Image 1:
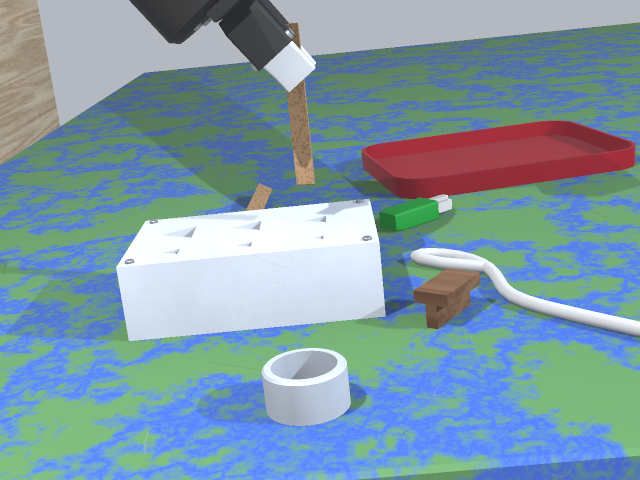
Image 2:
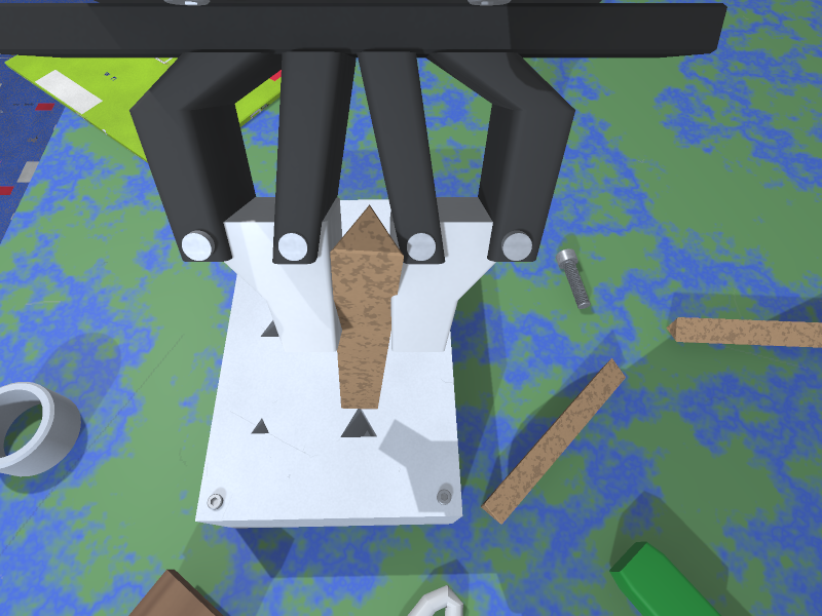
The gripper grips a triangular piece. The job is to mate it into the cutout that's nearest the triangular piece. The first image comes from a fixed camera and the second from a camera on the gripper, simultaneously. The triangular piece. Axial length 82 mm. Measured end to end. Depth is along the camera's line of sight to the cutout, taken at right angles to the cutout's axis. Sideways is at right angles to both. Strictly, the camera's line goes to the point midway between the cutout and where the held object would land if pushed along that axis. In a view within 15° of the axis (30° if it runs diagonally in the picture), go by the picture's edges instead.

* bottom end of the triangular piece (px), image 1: (308, 183)
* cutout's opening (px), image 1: (319, 219)
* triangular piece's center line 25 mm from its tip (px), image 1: (303, 136)
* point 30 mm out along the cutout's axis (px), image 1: (313, 163)
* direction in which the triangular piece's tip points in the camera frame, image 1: [0.10, 0.98, 0.19]
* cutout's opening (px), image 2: (359, 426)
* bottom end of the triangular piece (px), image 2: (360, 398)
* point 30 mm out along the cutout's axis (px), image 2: (349, 400)
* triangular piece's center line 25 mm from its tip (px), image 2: (361, 369)
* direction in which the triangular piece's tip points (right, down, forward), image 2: [-0.10, 0.46, 0.88]
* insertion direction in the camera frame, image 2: [0.00, 0.46, 0.89]
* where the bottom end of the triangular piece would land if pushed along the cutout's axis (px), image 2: (364, 415)
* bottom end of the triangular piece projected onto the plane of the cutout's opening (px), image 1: (312, 219)

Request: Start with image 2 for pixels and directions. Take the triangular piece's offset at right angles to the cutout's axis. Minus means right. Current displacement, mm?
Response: -2.9 mm

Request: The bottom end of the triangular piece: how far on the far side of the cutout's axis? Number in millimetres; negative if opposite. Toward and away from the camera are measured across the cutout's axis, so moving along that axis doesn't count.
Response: 2.8

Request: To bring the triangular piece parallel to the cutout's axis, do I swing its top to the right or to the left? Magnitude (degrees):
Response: 6 degrees left

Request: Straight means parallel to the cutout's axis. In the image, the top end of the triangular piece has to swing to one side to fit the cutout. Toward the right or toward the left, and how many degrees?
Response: Toward the left, 6°
